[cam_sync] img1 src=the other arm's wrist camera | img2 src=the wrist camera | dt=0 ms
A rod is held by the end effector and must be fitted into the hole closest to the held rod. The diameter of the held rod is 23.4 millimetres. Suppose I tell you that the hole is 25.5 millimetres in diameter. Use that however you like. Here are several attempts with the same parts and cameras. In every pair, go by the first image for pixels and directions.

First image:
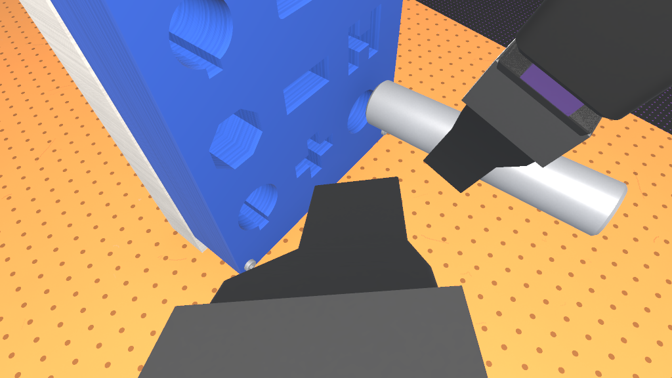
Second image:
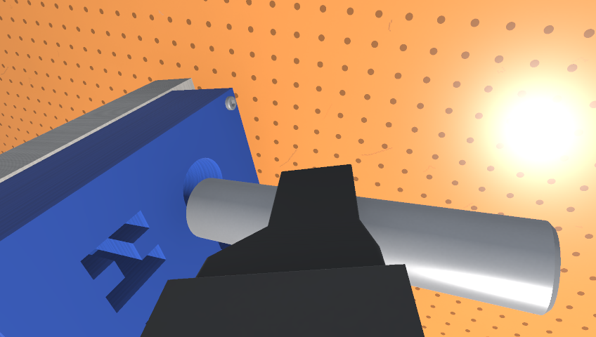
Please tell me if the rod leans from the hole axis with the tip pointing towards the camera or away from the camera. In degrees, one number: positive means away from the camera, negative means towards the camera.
2
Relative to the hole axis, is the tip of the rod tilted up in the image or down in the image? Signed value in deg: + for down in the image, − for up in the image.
1
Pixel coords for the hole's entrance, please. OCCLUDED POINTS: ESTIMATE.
(361, 112)
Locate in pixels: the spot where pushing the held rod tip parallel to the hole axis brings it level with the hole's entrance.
(362, 94)
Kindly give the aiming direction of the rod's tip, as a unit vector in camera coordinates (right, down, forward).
[-0.77, -0.48, 0.42]

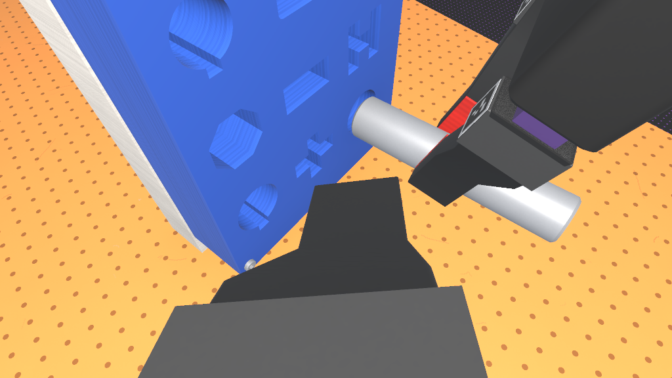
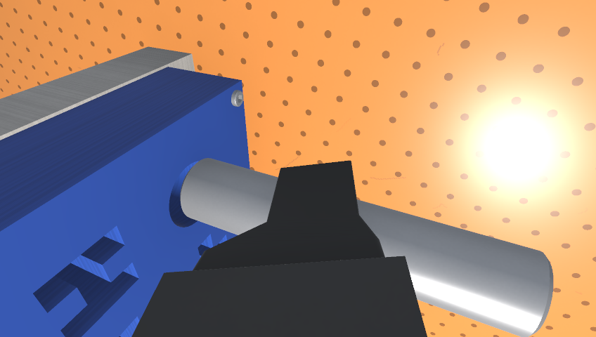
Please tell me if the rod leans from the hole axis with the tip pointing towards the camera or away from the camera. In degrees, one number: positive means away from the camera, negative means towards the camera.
0
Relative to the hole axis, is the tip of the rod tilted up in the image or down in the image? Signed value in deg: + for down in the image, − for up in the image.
0
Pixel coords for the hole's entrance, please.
(361, 112)
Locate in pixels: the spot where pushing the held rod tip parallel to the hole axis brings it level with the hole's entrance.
(362, 115)
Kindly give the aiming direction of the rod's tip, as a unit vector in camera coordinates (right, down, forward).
[-0.78, -0.49, 0.39]

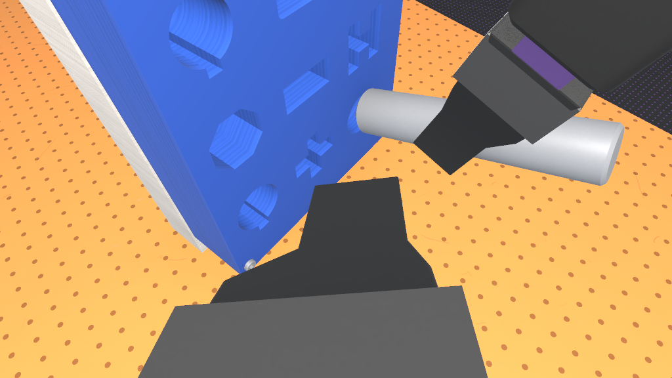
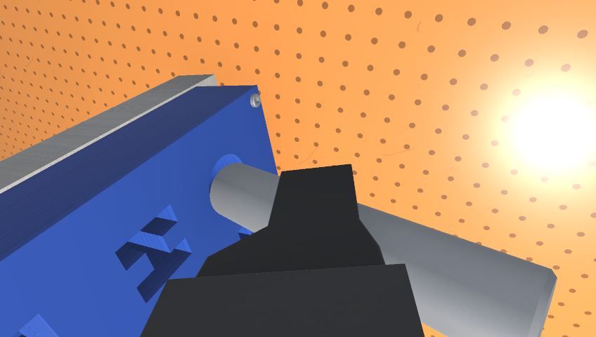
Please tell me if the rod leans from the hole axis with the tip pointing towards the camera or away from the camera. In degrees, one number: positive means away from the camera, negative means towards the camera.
12
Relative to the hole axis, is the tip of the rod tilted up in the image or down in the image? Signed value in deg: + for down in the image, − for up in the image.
13
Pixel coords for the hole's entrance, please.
(361, 112)
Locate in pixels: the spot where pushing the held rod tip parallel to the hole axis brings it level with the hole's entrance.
(361, 107)
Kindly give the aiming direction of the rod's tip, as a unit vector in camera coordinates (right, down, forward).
[-0.75, -0.26, 0.60]

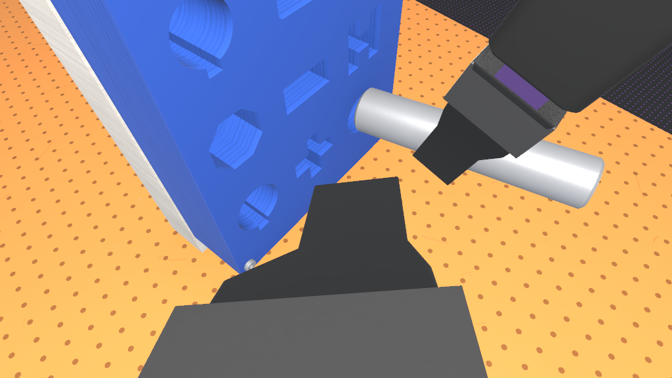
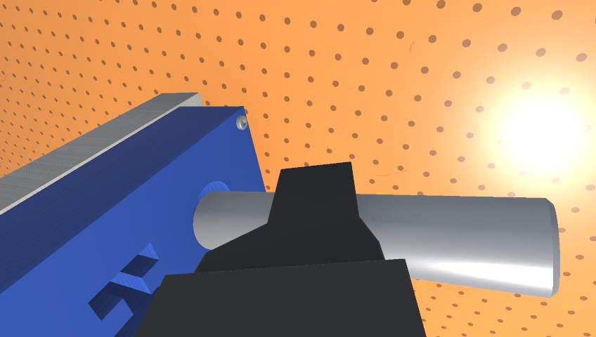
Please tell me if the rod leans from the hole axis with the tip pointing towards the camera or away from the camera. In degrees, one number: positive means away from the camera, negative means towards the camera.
-3
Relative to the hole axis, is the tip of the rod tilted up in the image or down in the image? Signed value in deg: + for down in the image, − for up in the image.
8
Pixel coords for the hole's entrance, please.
(361, 112)
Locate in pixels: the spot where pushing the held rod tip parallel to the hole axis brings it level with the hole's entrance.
(361, 107)
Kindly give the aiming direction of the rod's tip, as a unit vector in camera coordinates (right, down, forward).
[-0.86, -0.37, 0.36]

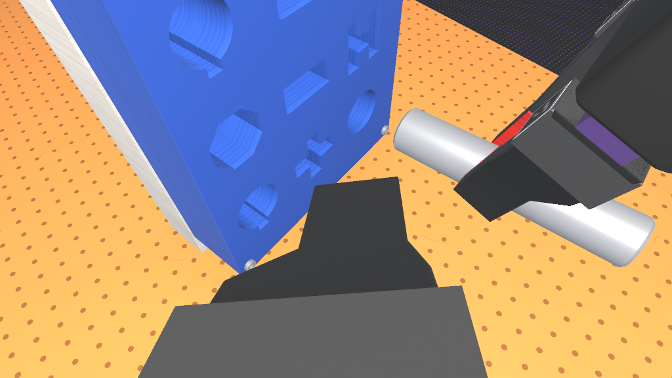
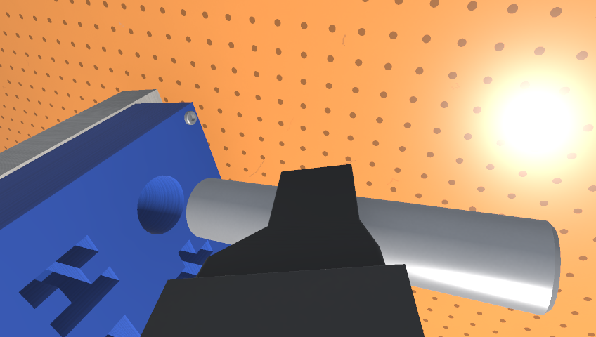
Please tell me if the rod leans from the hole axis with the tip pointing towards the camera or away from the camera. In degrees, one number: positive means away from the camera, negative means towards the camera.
2
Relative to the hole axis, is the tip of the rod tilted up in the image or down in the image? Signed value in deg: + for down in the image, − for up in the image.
0
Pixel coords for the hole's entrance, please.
(361, 112)
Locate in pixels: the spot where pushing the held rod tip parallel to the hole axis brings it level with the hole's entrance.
(365, 108)
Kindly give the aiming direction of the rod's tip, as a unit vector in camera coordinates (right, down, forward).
[-0.77, -0.48, 0.42]

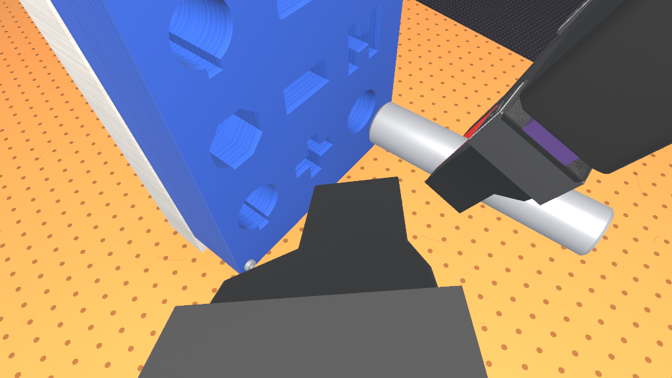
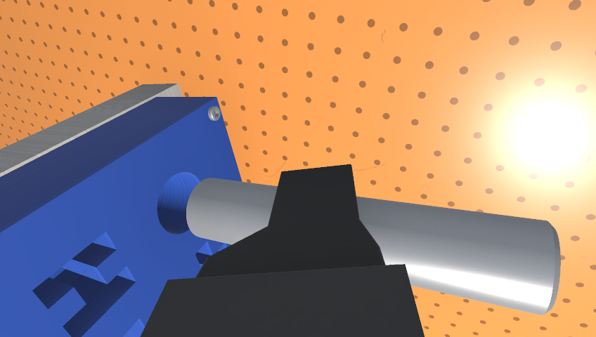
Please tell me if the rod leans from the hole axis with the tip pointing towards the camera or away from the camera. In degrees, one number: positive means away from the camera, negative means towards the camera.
0
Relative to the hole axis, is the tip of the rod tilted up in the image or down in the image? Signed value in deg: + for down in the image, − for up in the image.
0
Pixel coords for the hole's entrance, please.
(361, 112)
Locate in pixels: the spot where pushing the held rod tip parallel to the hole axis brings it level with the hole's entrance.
(361, 112)
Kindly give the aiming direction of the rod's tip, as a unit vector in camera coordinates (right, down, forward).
[-0.78, -0.49, 0.39]
